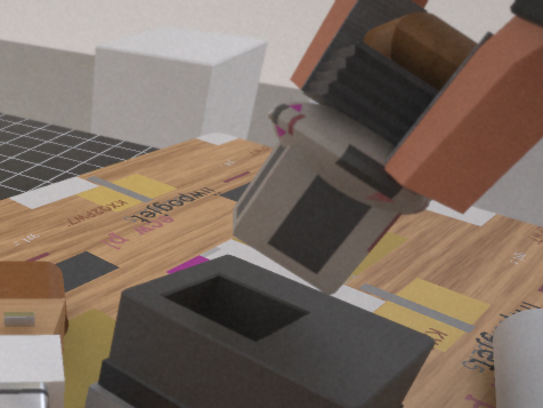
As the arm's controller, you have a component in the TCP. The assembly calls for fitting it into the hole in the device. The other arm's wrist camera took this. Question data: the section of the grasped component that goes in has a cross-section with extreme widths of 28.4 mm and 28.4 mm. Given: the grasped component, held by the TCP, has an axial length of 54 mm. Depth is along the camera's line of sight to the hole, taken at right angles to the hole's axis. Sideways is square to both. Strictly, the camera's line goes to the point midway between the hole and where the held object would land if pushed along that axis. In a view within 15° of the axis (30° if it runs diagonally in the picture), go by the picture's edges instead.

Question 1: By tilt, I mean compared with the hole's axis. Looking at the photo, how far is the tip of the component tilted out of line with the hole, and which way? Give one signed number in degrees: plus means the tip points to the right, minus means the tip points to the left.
-19°

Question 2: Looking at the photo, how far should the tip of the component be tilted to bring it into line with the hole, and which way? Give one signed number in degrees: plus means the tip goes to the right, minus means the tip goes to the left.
19°

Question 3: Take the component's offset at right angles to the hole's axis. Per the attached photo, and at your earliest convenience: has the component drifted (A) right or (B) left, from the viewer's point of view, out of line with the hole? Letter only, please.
A

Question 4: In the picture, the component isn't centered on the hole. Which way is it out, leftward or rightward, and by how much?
Rightward, 6 mm

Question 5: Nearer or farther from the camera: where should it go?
farther

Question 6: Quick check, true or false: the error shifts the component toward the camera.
True
